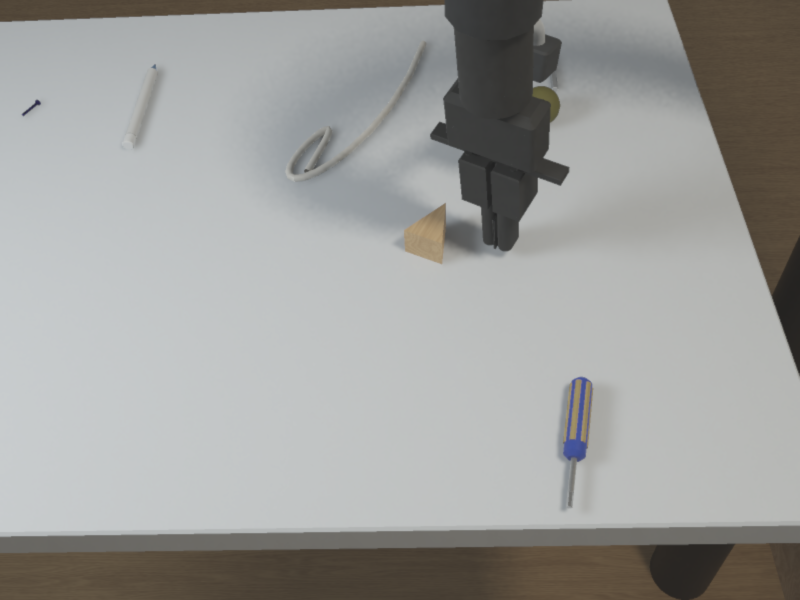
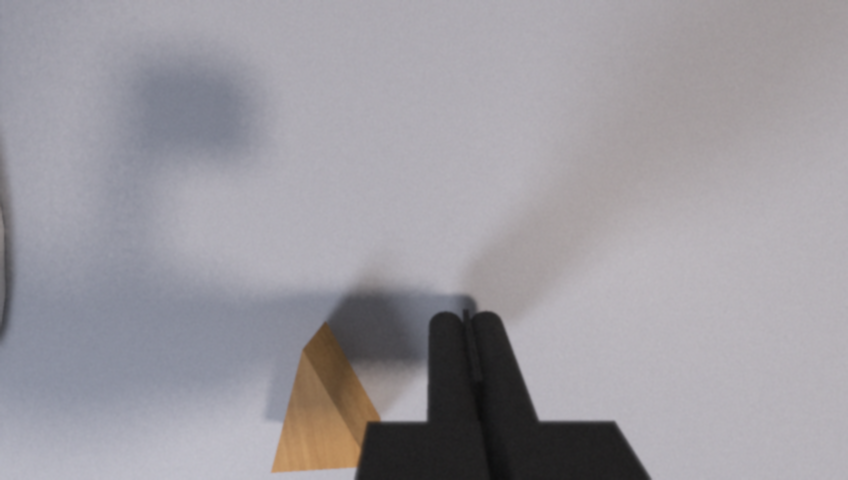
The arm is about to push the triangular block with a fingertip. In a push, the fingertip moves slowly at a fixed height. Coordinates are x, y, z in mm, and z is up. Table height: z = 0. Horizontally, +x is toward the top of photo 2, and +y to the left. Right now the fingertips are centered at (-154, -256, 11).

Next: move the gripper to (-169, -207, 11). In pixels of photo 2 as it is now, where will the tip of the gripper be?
(321, 375)

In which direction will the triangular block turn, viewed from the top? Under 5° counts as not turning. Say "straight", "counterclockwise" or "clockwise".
counterclockwise

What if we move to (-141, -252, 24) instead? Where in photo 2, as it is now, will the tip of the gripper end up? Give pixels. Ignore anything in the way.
(455, 314)
